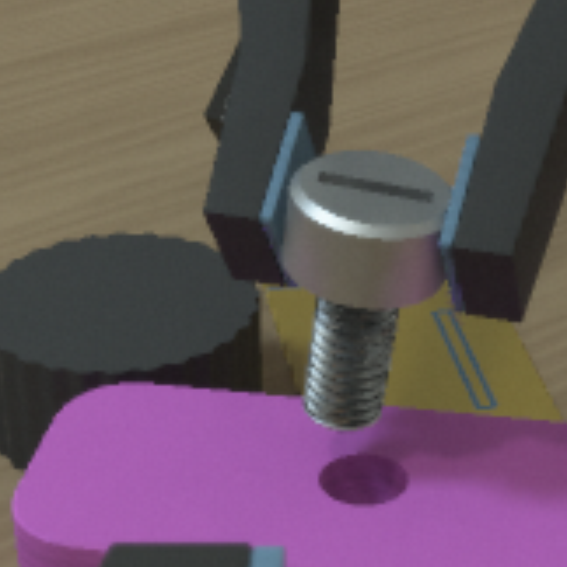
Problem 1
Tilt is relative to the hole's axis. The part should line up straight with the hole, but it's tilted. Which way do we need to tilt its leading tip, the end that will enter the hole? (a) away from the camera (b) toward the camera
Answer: b
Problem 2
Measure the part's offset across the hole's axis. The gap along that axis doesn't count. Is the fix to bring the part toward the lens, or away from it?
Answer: Toward the lens, 4.4 mm.
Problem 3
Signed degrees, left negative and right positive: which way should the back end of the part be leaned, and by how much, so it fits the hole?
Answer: -6.6°
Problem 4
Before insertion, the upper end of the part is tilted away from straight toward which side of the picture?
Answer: Right
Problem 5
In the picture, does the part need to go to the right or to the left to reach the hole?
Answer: It needs to go to the right.
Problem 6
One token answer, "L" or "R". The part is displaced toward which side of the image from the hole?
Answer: L
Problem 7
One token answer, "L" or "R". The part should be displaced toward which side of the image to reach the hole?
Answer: R
